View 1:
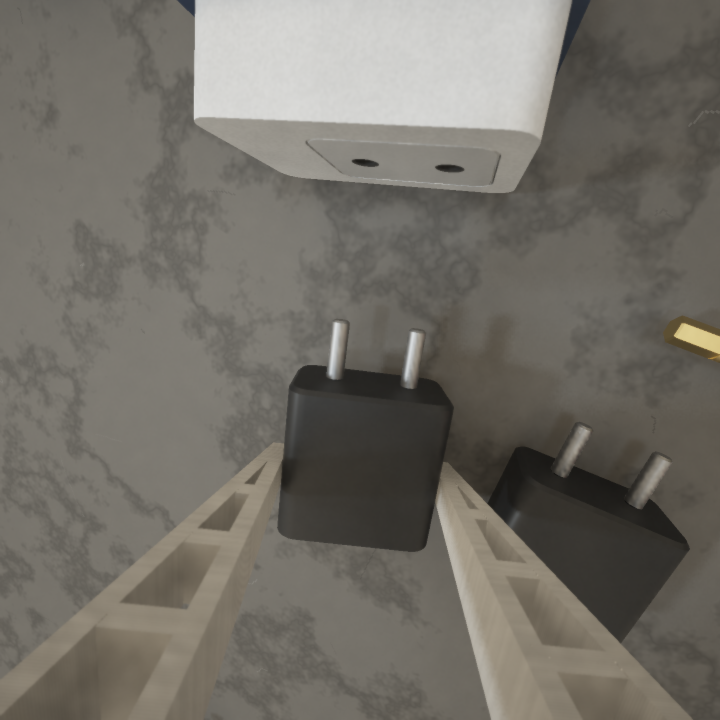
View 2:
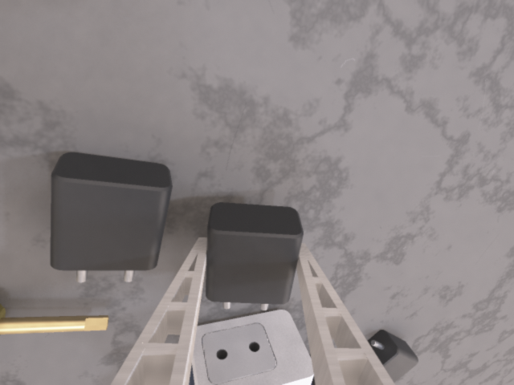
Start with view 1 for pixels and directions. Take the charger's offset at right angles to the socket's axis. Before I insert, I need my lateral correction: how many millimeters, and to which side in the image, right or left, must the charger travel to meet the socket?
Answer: 1 mm, right
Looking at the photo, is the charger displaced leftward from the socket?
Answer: Yes
